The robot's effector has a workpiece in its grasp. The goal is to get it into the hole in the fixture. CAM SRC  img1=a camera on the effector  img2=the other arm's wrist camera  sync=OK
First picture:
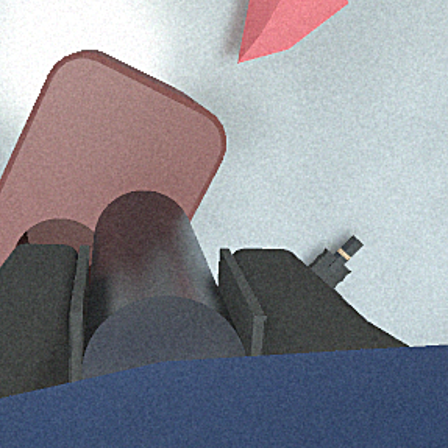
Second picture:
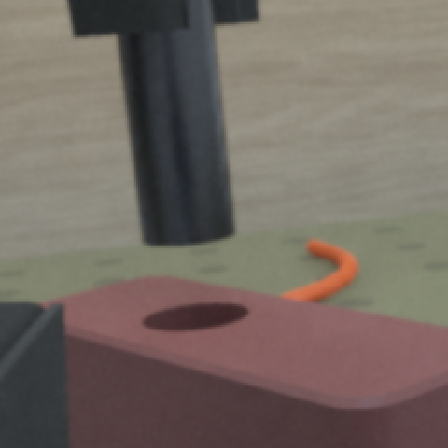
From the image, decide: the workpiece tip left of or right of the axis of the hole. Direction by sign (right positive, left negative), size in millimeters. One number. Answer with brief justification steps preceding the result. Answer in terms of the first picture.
Tip at [143, 239], hole at [60, 266]
Gap along the axis ≈ 9.9 mm
Pushed straight in, it lands at [141, 226]
Its miss has a component of 80.8 px right
Scale that way ≈ 5.78 px/mm
Offset = 80.8 / 5.78 = 14.0 mm
Answer: 14.0

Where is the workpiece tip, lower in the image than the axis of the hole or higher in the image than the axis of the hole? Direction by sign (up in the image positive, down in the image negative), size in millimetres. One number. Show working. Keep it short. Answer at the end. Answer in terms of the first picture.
Tip at [143, 239], hole at [60, 266]
Gap along the axis ≈ 9.9 mm
Pushed straight in, it lands at [141, 226]
Its miss has a component of 40.2 px up in the image
Scale that way ≈ 5.63 px/mm
Offset = 40.2 / 5.63 = 7.1 mm
Answer: 7.1
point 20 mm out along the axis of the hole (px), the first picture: [52, 299]
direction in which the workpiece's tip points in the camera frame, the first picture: [0.01, -0.30, 0.95]
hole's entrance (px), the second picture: [195, 316]
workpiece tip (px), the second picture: [189, 236]
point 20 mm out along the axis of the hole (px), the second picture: [181, 189]
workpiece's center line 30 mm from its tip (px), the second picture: [168, 51]
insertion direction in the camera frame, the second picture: [0.09, 0.95, 0.31]
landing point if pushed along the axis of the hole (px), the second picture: [195, 294]

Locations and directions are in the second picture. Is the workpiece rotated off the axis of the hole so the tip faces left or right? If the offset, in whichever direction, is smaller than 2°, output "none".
none
